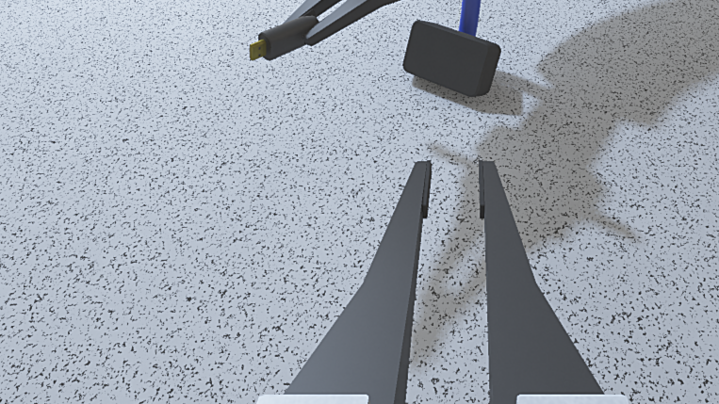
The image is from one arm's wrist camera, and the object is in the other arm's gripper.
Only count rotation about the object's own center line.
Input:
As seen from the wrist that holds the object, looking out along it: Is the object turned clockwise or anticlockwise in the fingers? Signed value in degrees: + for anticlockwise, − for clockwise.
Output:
+15

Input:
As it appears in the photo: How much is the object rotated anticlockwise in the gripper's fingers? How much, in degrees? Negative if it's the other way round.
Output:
-15
